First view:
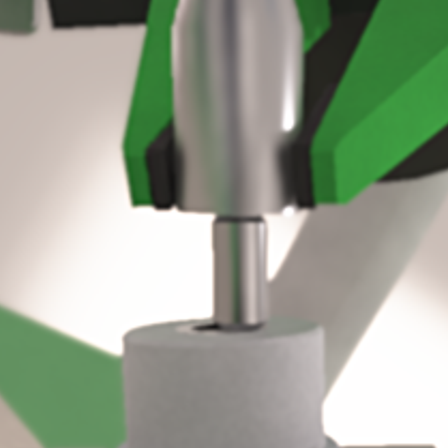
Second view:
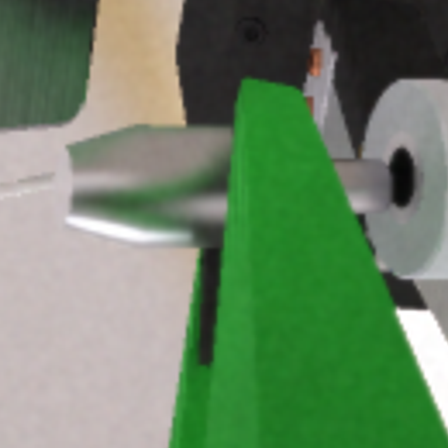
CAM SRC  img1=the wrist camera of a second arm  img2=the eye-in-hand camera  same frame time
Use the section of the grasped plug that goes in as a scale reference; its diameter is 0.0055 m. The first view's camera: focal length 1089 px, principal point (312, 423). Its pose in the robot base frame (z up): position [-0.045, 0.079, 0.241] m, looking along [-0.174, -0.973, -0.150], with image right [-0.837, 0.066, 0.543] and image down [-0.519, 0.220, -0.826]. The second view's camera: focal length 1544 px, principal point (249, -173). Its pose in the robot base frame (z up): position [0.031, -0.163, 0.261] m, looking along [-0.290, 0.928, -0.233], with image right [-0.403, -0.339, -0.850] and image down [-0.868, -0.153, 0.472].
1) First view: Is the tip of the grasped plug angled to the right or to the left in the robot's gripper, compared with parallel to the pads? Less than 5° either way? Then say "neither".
neither
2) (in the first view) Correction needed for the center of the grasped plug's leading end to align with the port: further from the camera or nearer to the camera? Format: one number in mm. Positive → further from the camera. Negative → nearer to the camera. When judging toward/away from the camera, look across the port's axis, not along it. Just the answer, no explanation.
2
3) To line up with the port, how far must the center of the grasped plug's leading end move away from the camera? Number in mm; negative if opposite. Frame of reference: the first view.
2
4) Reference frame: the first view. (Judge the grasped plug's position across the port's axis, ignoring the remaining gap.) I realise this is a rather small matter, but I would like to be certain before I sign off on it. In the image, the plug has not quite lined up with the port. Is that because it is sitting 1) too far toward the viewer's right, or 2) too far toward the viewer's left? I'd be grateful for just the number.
1
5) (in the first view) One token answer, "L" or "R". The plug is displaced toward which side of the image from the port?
R
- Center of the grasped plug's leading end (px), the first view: (240, 328)
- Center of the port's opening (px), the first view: (222, 327)
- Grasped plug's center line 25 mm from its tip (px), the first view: (237, 56)
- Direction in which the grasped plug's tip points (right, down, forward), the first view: [-0.01, 0.97, 0.24]
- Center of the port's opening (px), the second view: (401, 177)
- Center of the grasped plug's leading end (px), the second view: (387, 185)
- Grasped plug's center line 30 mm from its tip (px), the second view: (104, 186)
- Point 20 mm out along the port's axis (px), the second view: (217, 173)
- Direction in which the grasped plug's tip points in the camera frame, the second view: [0.94, 0.07, 0.33]
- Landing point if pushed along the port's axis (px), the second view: (389, 185)
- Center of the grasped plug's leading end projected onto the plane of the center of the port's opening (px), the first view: (240, 330)
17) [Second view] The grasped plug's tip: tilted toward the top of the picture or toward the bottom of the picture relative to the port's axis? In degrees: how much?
Up, 1°
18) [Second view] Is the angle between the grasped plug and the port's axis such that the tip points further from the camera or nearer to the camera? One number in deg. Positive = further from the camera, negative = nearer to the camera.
-2
